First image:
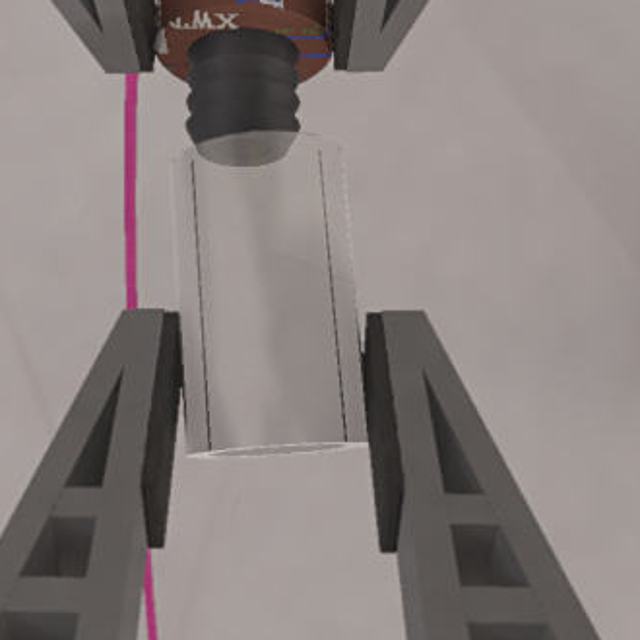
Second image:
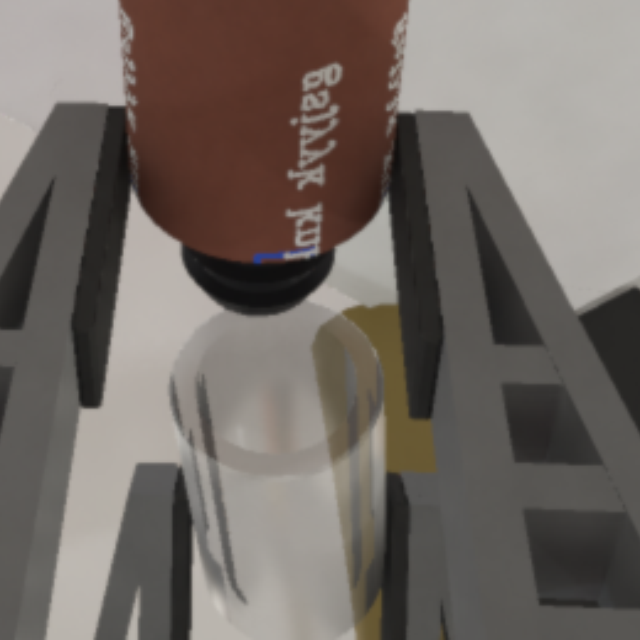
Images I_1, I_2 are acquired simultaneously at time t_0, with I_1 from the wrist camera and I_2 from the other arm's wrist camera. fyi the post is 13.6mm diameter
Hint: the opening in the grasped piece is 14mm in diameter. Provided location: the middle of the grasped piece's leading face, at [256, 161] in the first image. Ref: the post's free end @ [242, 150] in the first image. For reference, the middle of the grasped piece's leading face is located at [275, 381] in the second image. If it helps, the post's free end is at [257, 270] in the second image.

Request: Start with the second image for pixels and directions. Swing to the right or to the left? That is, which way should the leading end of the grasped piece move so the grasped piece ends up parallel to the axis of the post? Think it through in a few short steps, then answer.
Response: Leading end at [275, 381]
30 mm back along its center line: [292, 552]
If it were straight, that would be at [268, 567]
The difference has a component of 23.6 px to the right
At about 9.92 px/mm, that's 23.6 / 9.92 = 2.4 mm
Its back end leans asin(2.4 / 30) = 5° that way, so its leading end points to the left
Answer: Right
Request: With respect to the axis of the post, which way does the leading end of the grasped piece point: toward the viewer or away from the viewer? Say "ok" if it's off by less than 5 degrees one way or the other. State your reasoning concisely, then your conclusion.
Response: Leading end at [275, 381]
30 mm back along its center line: [292, 552]
If it were straight, that would be at [268, 567]
The difference has a component of 15.3 px away from the viewer
At about 9.19 px/mm, that's 15.3 / 9.19 = 1.7 mm
Its back end leans asin(1.7 / 30) = 3° that way, so its leading end points toward the viewer
Answer: ok
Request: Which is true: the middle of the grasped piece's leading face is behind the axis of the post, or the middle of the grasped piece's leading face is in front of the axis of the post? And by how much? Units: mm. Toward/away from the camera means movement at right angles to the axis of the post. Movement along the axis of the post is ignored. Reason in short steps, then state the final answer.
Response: The second image: leading end at [275, 381], post at [257, 270]
The first image: leading end at [256, 161], post at [242, 150]
Let g be the gap along the axis, d the offset away from the second image's camera, and s the offset to the right in the second image
s ≈ 1.9 mm
In the second image it looks 9.4 mm out along the axis: 0.67 g - 0.74 d + 0.01 s = 9.4
In the first image it looks 1.2 mm out along the axis: 0.92 g + 0.39 d - 0.02 s = 1.2
Solving: g = 4.9 mm, d = -8.3 mm
Answer: 8.3 mm in front
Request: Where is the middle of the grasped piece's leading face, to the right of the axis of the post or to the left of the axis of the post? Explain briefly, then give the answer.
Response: Leading end at [275, 381], post at [257, 270]
Gap along the axis ≈ 4.9 mm
Pushed straight on, it lands at [276, 345]
Its miss has a component of 21.5 px to the right
Scale that way ≈ 11.58 px/mm
Offset = 21.5 / 11.58 = 1.9 mm
Answer: Right
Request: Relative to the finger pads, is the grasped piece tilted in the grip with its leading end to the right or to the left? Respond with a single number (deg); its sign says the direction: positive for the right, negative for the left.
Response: -5
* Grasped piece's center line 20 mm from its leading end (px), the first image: [270, 345]
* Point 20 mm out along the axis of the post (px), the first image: [240, 316]
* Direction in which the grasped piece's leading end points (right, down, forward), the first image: [-0.06, -0.97, 0.23]
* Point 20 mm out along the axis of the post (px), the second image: [254, 407]
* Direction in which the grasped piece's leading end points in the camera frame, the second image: [-0.10, -0.75, -0.66]
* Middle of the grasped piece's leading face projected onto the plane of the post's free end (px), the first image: [256, 119]
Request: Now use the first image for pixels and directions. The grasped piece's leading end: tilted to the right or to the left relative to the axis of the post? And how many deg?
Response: 5 degrees left
